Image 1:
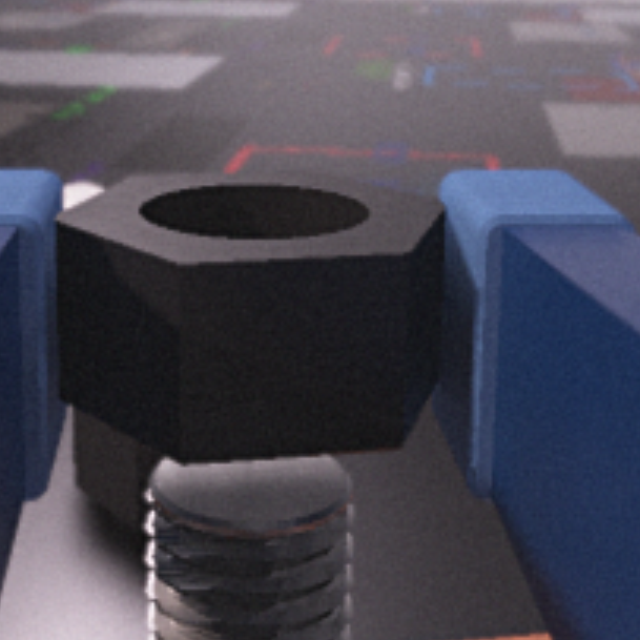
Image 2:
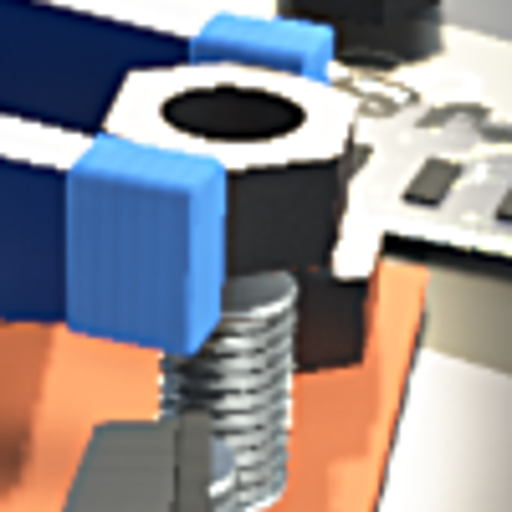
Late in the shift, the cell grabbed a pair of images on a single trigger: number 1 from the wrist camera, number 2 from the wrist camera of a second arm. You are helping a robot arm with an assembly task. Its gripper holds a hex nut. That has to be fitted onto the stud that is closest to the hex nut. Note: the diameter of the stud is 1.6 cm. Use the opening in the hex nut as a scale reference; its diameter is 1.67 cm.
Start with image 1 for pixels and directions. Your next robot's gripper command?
It's lined up and straight, so slide it straight on.
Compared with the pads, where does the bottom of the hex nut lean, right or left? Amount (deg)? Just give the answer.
0 deg
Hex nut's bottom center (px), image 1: (252, 386)
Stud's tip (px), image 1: (250, 476)
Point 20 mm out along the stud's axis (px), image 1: (253, 220)
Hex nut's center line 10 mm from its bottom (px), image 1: (253, 257)
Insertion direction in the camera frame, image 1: [0.00, 0.98, 0.19]
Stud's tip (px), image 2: (229, 282)
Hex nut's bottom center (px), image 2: (229, 224)
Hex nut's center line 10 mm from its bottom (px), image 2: (232, 143)
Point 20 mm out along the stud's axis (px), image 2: (235, 121)
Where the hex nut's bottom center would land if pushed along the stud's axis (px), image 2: (226, 282)
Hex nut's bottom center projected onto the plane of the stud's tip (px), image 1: (251, 478)
